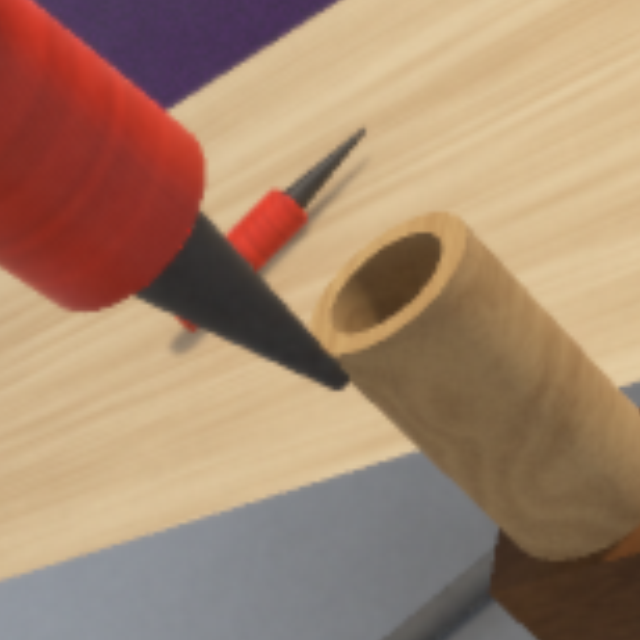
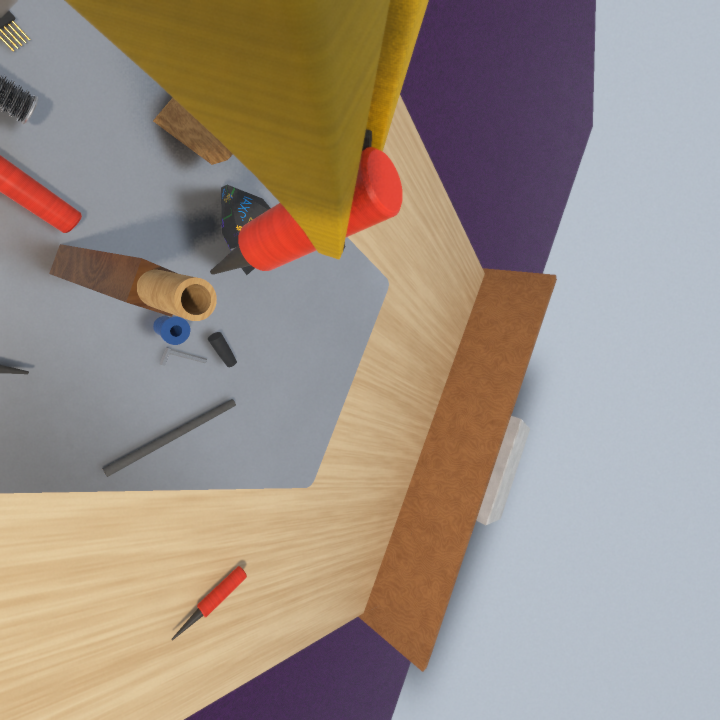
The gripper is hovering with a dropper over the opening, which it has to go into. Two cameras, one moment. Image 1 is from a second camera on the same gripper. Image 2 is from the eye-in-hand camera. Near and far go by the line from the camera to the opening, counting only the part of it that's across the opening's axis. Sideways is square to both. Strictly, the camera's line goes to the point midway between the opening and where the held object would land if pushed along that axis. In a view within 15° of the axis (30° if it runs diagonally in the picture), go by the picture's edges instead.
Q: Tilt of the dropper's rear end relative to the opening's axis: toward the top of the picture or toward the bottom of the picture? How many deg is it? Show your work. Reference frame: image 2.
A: Tip at (212, 272)
50 mm back along its center line: (301, 225)
If it were straight, that would be at (305, 288)
The difference has a component of 59.9 px toward the top of the picture
At about 3.62 px/mm, that's 59.9 / 3.62 = 16.5 mm
Its rear end leans asin(16.5 / 50) = 19° that way, so its tip points toward the bottom of the picture
So: up, 19°
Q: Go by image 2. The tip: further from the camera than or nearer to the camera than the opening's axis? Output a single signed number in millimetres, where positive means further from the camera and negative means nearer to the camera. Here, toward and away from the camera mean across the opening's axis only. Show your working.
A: Image 2: tip at (212, 272), opening at (196, 299)
Image 1: tip at (339, 381), opening at (384, 283)
Let g be the gap along the axis, d the offset away from image 2's camera, and s the offset downward in image 2
s ≈ -11.1 mm
In image 2 it looks 2.9 mm out along the axis: 0.47 g + 0.88 d + 0.07 s = 2.9
In image 1 it looks -3.8 mm out along the axis: 0.88 g + 0.19 d + 0.44 s = -3.8
Solving: g = 0.4 mm, d = 4.0 mm
So: 4.0
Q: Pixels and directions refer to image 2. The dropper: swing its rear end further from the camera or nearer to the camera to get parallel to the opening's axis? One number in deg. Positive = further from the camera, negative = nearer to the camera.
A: 4
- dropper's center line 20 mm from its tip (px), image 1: (202, 279)
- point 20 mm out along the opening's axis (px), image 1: (237, 133)
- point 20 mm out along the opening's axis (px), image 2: (227, 308)
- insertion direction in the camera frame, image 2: [-0.78, -0.24, 0.58]
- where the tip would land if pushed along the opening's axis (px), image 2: (211, 272)
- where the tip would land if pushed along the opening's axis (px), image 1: (343, 385)
